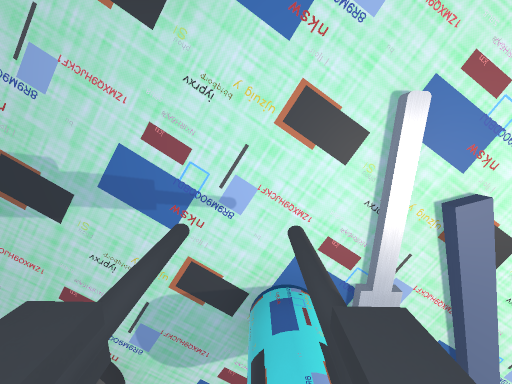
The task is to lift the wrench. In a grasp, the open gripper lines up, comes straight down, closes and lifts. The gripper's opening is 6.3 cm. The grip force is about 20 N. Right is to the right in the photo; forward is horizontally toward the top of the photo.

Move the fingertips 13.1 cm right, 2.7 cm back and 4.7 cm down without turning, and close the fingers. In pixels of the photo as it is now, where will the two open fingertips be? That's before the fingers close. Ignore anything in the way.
[353, 237] and [422, 238]

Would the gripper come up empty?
No
